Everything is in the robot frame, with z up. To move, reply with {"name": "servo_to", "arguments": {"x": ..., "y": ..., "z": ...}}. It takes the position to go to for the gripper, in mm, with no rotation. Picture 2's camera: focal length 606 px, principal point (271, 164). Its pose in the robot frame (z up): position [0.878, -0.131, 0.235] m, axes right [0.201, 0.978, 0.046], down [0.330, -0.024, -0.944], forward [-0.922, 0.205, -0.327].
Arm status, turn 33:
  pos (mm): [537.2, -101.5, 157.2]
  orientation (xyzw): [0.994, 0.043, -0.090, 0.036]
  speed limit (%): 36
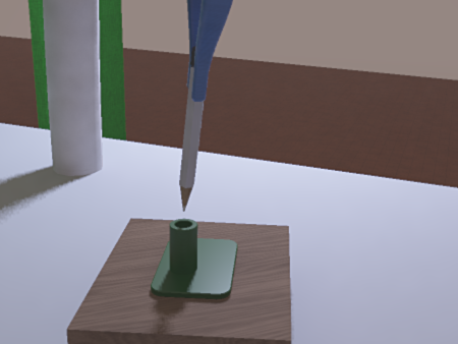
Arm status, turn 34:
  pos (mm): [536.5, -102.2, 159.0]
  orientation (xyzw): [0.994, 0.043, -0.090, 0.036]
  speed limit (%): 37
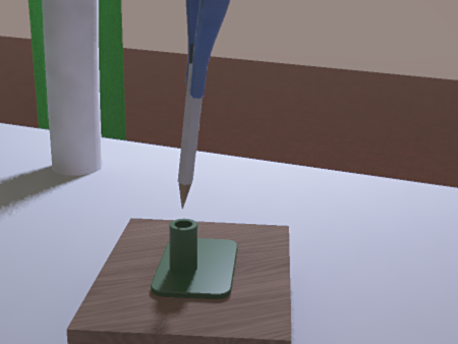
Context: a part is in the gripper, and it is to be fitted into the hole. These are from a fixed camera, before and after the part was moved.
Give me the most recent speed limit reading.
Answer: 37%
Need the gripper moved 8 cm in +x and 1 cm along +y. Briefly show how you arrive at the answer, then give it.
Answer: Now at [536.5, -102.2, 159.0]
Move by [80.0, 10.0, 0.0]
x: 536.5 + 80.0 = 616.5
y: -102.2 + 10.0 = -92.2
z: 159.0 + 0.0 = 159.0
Answer: {"name": "servo_to", "arguments": {"x": 616.5, "y": -92.2, "z": 159.0}}
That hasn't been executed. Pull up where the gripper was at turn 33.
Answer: [537.2, -101.5, 157.2]
